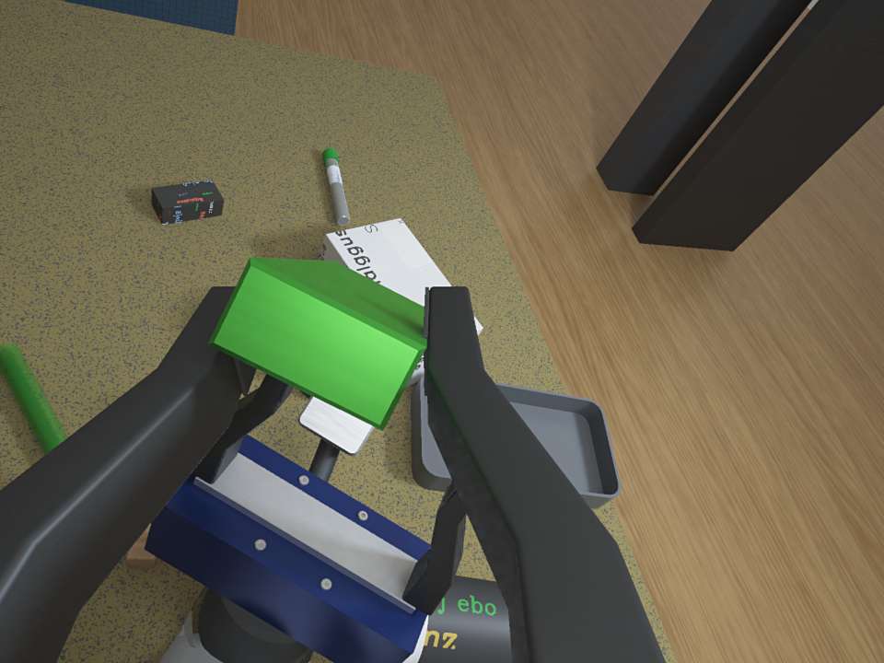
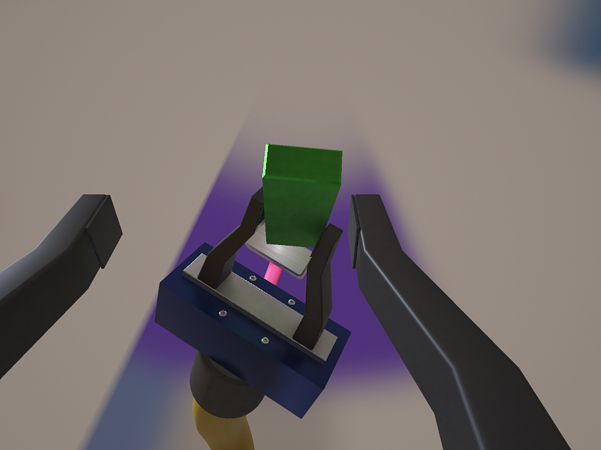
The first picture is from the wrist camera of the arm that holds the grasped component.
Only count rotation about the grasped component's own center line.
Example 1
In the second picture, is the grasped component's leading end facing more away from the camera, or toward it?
toward

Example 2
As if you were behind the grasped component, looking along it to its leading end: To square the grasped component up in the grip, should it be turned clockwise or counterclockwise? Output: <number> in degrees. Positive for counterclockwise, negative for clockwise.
27
